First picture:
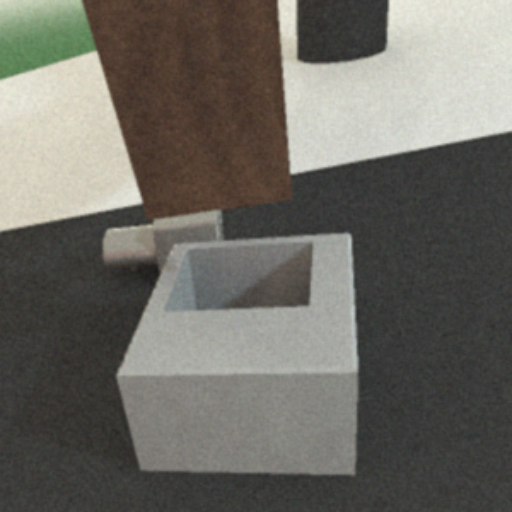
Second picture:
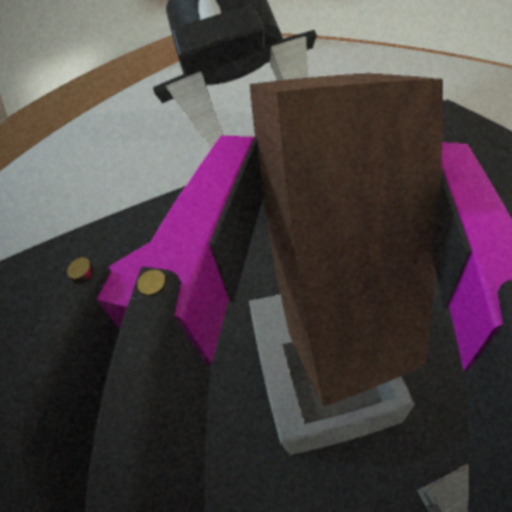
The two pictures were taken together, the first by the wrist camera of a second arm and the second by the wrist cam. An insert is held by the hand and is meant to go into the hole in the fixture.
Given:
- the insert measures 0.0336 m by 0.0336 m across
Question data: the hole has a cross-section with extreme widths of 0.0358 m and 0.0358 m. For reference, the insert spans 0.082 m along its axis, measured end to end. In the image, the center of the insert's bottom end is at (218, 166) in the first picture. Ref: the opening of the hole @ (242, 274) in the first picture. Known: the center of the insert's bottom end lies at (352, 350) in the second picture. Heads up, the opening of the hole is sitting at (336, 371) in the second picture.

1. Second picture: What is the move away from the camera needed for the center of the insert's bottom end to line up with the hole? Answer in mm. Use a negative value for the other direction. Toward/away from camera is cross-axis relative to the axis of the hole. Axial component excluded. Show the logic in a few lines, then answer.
The second picture: bottom at (352, 350), hole at (336, 371)
The first picture: bottom at (218, 166), hole at (242, 274)
Let g be the gap along the axis, d the offset away from the second picture's camera, and s the offset to the right in the second picture
s ≈ 5.4 mm
In the second picture it looks 7.1 mm out along the axis: 0.38 g + 0.92 d - 0.05 s = 7.1
In the first picture it looks 26.5 mm out along the axis: 0.9 g - 0.39 d + 0.22 s = 26.5
Solving: g = 26.8 mm, d = -3.1 mm
So: 3.1

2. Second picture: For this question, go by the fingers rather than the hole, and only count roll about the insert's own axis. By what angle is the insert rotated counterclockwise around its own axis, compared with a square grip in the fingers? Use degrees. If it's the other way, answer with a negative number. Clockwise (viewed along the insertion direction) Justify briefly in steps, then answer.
Across its bottom, its midline runs from (303, 366) to (398, 333)
Square in the fingers, that would run from (301, 351) to (404, 346)
So it's rolled about 24° counterclockwise
So: 24

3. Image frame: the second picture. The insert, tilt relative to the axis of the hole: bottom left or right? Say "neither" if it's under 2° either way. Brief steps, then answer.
Bottom at (352, 350)
50 mm back along its center line: (342, 212)
If it were straight, that would be at (361, 248)
The difference has a component of 19.8 px left
At about 4.33 px/mm, that's 19.8 / 4.33 = 4.6 mm
Its tail end leans asin(4.6 / 50) = 5° that way, so its bottom points right
So: right

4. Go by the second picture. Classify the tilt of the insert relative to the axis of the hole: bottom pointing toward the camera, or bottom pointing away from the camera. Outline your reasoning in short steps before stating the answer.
If it were straight, the insert would be seen about 26° from end-on
It's seen about 42° from end-on
Its tail end leans 42 - 26 = 16° away from the camera, so its bottom points toward the camera
So: toward

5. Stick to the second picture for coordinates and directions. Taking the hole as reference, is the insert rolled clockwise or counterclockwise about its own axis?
counterclockwise

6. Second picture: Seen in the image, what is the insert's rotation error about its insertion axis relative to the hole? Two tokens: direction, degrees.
anticlockwise 6
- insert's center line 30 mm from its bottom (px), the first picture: (196, 39)
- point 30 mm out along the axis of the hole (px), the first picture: (231, 158)
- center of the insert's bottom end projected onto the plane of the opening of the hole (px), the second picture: (350, 379)
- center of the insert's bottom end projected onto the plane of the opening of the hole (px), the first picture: (229, 267)
